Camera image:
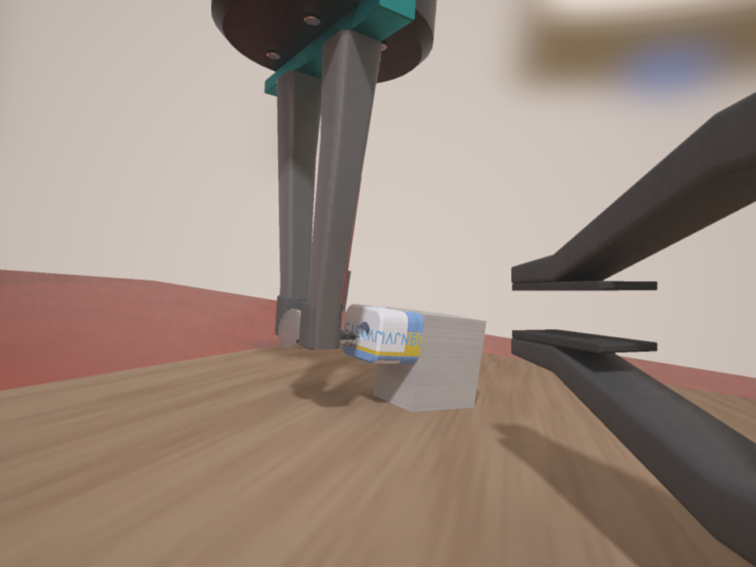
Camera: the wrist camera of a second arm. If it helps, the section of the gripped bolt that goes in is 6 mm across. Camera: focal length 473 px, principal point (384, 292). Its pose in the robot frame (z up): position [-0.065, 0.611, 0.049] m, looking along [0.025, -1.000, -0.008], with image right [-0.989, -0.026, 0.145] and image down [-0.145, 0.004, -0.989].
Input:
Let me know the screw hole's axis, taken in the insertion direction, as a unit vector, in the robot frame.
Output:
[-0.76, -0.64, 0.00]
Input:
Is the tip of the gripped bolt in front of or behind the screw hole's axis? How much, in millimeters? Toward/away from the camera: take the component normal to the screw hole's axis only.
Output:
Behind, 5.5 mm
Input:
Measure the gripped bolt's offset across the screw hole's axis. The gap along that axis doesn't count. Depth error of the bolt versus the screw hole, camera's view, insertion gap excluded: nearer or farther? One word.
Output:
farther
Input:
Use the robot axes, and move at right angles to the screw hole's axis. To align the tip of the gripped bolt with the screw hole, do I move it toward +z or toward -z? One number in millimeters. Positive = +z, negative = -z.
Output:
4.5
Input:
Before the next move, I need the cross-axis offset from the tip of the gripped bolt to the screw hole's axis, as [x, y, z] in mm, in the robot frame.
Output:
[-3.2, 3.8, 4.5]
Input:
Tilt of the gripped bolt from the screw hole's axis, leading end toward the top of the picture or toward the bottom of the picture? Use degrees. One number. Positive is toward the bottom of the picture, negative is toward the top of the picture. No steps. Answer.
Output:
5
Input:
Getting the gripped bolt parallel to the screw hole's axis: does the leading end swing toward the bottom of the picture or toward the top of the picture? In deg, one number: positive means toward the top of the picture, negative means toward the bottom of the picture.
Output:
5
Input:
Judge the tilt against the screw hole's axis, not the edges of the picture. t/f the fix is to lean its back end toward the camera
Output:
false
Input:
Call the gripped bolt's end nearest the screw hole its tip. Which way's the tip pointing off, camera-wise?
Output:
Away from the camera.
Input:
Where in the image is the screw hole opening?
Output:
(363, 330)
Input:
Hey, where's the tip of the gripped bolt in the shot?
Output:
(351, 339)
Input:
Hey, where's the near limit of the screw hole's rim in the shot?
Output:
(369, 331)
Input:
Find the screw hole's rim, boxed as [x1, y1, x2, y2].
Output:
[358, 321, 369, 340]
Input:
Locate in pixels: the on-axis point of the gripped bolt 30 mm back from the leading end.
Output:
(290, 328)
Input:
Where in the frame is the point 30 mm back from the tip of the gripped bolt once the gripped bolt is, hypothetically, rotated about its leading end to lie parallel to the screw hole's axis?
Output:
(284, 335)
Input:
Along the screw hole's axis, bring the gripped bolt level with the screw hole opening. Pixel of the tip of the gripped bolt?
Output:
(355, 339)
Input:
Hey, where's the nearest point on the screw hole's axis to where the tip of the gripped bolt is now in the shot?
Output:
(360, 330)
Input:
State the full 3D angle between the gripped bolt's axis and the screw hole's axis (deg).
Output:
9°
